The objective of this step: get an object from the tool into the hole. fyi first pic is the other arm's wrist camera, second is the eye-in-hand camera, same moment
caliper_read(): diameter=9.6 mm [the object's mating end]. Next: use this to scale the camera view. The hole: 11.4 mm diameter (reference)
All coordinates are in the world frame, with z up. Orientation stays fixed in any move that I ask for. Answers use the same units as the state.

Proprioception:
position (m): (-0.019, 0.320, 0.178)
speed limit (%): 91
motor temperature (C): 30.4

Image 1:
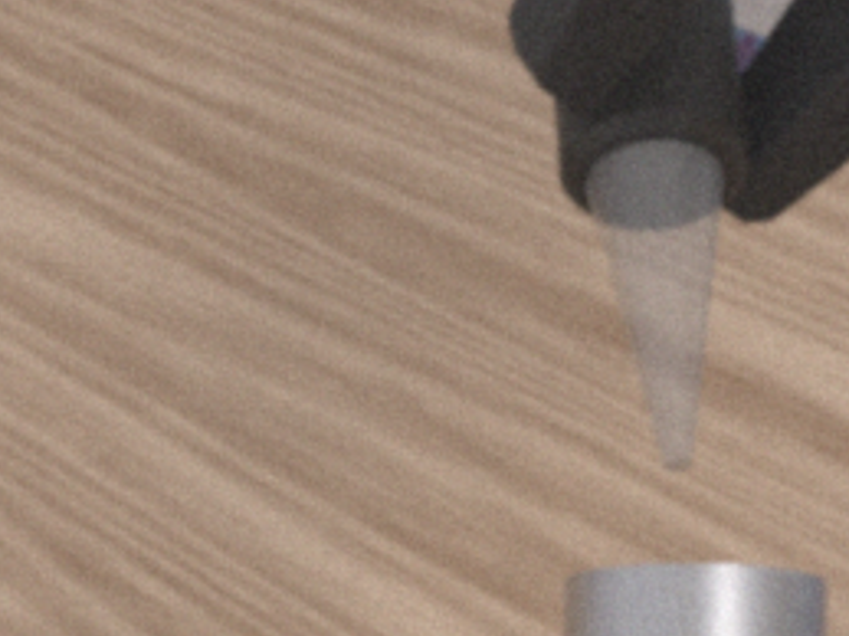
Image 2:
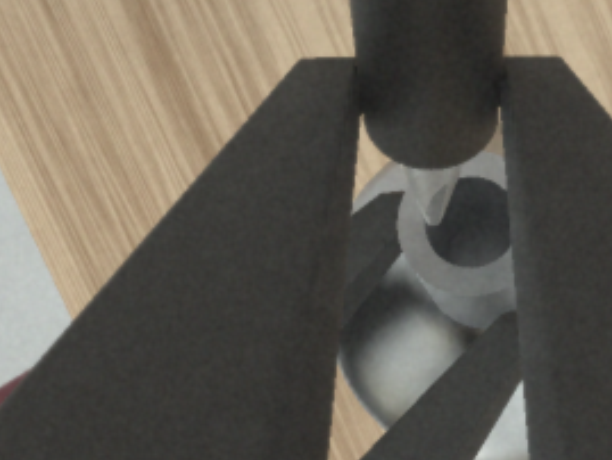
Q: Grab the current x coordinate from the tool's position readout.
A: -0.019
